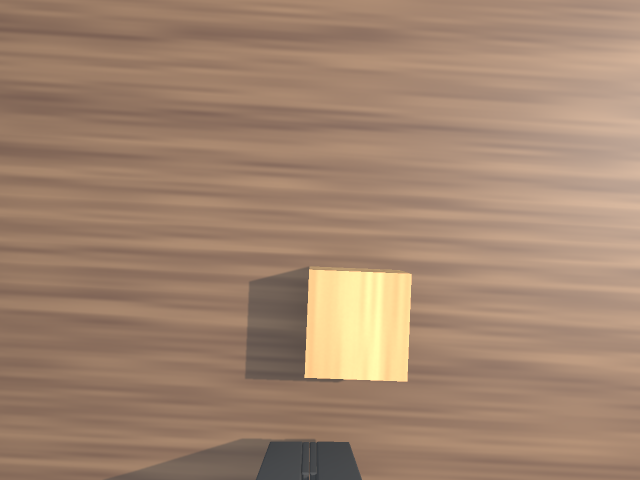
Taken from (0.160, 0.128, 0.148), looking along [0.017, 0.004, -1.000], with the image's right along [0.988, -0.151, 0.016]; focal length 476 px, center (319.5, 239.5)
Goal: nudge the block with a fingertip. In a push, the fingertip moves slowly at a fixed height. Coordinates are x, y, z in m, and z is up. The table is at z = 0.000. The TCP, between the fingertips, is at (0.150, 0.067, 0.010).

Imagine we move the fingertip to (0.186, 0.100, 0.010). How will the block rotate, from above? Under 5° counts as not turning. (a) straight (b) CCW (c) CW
b

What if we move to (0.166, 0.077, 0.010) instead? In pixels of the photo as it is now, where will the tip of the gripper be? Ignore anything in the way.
(359, 414)
